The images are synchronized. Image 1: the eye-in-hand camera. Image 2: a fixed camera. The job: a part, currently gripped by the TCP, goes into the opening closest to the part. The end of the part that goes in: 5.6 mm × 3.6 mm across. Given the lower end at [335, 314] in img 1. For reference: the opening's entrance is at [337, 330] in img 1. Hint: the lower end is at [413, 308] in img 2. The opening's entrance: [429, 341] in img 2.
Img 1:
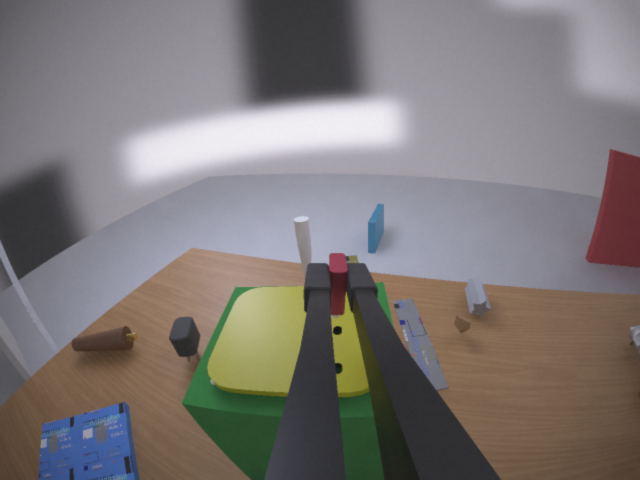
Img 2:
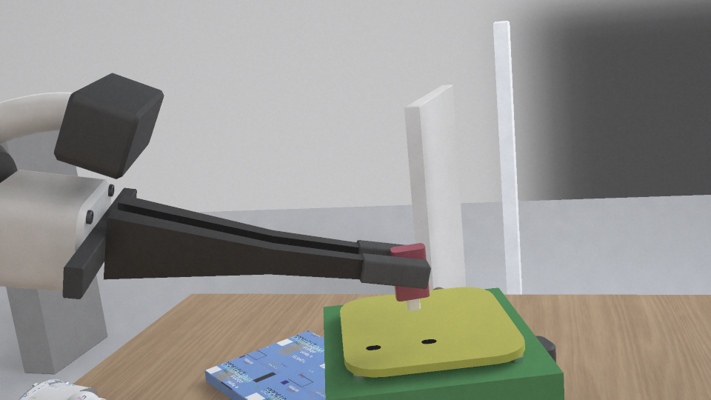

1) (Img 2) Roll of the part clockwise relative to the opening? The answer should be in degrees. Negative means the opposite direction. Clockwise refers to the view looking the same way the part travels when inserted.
-3
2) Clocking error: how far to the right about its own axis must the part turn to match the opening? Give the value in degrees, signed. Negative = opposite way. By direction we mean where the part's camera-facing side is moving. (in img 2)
-3
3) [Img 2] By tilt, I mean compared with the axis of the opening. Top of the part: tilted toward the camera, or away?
Toward
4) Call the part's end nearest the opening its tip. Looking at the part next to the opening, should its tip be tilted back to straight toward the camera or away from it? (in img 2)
Its tip should be tilted back toward the camera.
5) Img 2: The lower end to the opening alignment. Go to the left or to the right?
Right
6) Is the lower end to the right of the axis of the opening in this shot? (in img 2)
No
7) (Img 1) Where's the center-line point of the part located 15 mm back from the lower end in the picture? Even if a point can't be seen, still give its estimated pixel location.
[336, 287]
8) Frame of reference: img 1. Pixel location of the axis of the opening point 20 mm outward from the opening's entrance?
[335, 298]
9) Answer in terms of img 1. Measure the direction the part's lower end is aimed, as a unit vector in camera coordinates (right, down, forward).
[0.00, 0.88, 0.47]
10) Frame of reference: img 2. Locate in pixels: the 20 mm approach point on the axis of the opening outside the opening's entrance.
[425, 296]
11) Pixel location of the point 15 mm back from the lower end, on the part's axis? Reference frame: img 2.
[410, 275]
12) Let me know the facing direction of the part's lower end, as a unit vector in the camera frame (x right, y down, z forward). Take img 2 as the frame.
[0.12, 0.95, 0.30]
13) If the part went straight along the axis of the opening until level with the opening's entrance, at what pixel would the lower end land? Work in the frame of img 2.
[416, 342]
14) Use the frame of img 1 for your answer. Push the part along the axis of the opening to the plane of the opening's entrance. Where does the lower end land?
[337, 338]
